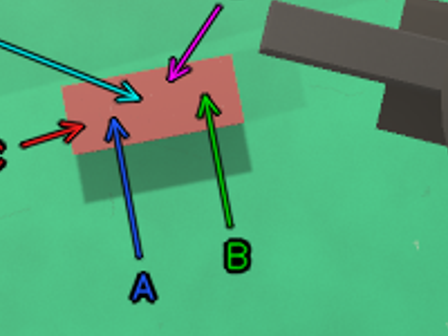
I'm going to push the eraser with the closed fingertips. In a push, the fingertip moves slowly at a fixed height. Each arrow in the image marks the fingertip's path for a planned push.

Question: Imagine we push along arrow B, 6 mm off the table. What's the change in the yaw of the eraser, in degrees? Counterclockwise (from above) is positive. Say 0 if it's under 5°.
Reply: 31
